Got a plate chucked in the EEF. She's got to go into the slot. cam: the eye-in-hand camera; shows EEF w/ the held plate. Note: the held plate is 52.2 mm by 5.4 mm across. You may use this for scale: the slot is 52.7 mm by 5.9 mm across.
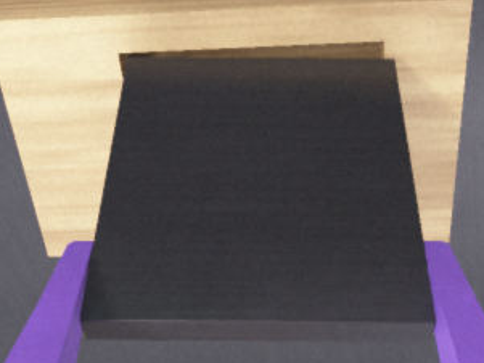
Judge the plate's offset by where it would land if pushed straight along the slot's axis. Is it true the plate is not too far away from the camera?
No

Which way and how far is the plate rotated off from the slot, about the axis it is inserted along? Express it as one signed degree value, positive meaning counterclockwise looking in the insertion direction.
-3°

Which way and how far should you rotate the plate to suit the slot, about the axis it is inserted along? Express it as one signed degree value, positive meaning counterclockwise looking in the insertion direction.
+3°

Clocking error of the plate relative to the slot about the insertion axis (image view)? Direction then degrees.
CW 3 deg

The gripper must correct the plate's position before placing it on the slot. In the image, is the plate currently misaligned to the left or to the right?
To the right

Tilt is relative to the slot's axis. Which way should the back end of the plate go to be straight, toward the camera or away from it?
Toward the camera, by 9°.

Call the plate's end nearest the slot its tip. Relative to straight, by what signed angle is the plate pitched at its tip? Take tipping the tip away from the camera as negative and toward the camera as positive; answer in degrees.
+9°
